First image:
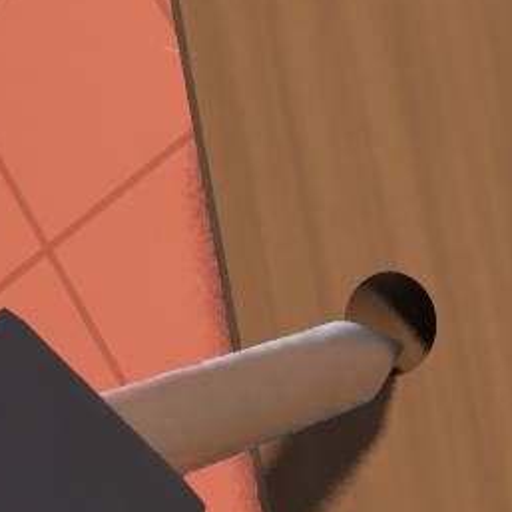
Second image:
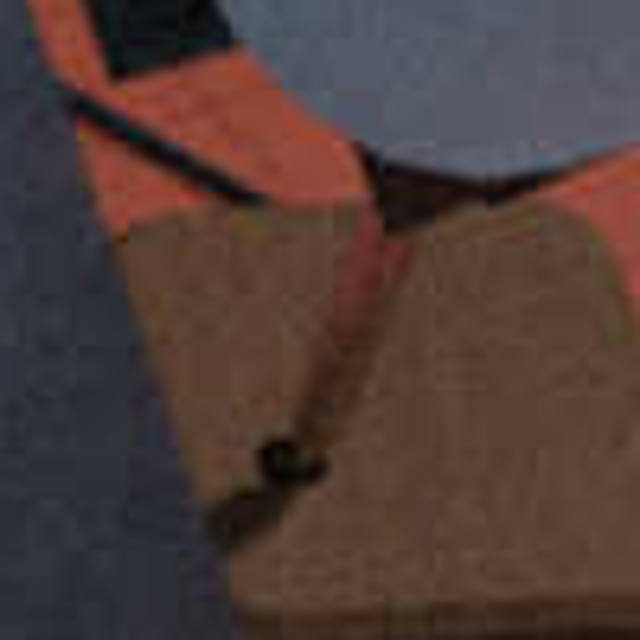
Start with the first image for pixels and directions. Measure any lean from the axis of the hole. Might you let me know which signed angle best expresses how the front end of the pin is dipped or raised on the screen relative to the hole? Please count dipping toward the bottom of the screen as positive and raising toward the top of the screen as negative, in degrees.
-6.9°

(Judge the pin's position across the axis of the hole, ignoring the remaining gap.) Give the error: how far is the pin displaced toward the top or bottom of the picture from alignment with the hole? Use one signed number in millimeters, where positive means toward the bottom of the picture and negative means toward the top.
+1 mm

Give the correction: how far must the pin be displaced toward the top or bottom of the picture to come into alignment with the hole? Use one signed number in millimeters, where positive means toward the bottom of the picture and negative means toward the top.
-1 mm

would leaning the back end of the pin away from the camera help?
yes
